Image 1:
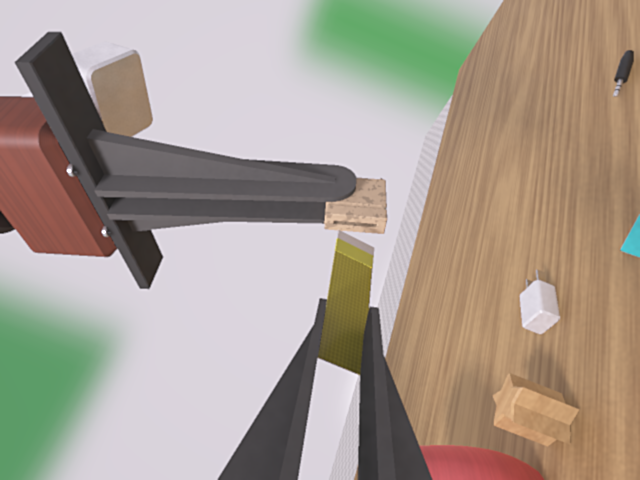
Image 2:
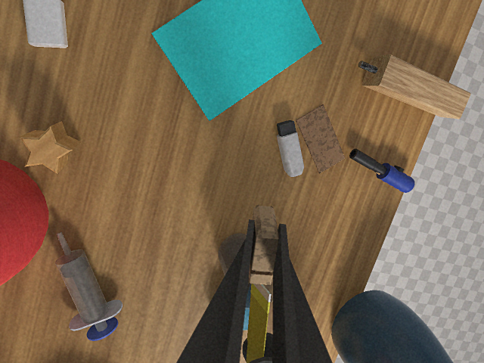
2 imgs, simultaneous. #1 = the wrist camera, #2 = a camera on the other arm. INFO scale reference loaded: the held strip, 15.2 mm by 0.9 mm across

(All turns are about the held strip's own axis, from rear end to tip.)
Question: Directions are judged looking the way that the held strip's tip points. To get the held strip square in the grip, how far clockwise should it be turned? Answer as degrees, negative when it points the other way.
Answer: -24.1
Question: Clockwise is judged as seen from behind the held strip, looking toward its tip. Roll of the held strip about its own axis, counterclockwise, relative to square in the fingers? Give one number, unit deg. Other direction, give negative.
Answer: -24.1
